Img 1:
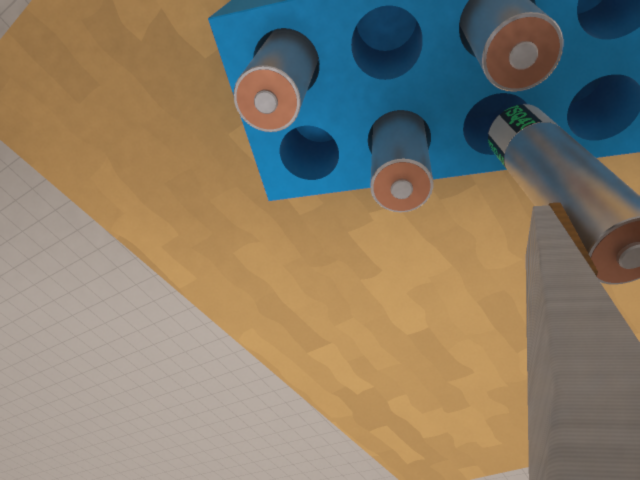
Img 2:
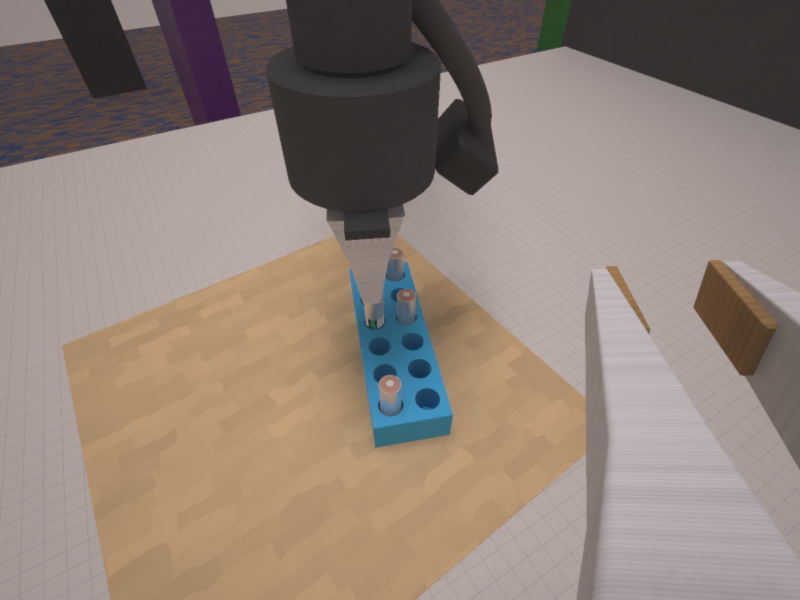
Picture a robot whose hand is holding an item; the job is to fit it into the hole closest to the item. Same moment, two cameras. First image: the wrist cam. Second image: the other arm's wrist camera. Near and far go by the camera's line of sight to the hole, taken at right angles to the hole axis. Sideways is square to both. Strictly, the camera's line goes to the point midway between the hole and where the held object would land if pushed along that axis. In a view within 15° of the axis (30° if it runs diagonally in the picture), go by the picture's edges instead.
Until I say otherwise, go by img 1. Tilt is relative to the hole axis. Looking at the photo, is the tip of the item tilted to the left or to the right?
To the left.
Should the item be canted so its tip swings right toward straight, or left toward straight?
Right
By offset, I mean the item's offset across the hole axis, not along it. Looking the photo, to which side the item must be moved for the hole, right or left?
Left
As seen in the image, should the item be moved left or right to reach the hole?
Left
